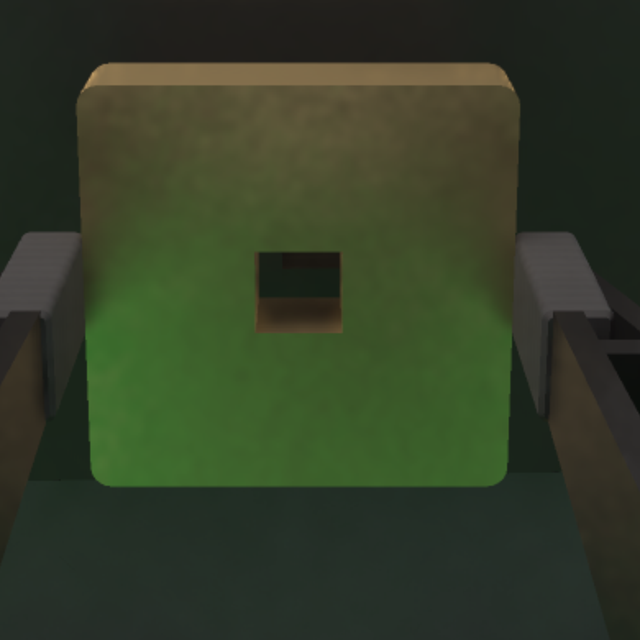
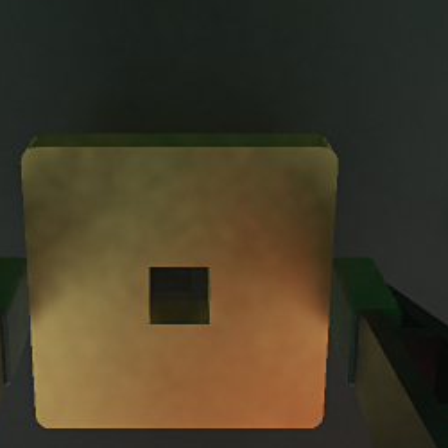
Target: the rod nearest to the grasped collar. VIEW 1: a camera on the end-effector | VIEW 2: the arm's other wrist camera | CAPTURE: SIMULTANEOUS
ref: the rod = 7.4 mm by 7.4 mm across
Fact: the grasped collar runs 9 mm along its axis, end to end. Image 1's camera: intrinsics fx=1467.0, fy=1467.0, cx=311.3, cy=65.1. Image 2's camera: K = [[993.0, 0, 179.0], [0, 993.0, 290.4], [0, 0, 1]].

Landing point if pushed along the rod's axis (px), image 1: [298, 241]
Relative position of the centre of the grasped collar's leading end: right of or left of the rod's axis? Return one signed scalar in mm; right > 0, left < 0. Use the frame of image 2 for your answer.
+2
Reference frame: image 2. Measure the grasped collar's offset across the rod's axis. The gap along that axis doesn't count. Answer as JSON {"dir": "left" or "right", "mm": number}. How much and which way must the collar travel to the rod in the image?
{"dir": "left", "mm": 2}
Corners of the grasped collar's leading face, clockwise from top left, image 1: [89, 62], [508, 62], [495, 443], [103, 443]
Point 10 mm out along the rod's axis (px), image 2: [166, 287]
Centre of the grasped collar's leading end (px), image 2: [179, 273]
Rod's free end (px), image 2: [168, 268]
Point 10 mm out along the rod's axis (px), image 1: [317, 278]
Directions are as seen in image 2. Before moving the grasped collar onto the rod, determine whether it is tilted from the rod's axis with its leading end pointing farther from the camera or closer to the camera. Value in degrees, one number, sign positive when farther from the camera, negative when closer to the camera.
-4
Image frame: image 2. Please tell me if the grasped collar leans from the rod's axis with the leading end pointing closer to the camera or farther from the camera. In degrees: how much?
4° closer
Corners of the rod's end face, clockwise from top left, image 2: [144, 246], [192, 246], [192, 291], [145, 291]
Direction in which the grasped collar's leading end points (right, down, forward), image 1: [0.00, -0.24, 0.97]
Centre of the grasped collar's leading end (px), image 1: [299, 259]
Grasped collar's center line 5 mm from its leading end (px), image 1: [299, 277]
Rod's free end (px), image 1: [315, 237]
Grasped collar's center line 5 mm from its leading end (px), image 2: [179, 285]
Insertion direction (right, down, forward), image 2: [0.02, -0.29, 0.96]
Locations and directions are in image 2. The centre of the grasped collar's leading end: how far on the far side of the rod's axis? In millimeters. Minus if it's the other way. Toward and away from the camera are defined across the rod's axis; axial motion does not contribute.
-1
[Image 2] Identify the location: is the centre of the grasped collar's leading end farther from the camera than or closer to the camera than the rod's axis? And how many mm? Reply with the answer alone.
1 mm closer
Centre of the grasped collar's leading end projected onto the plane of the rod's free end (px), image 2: [180, 266]
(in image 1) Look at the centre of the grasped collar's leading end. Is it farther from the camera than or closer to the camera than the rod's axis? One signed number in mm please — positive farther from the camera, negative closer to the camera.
0
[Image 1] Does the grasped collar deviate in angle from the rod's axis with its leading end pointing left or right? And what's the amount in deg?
1° right
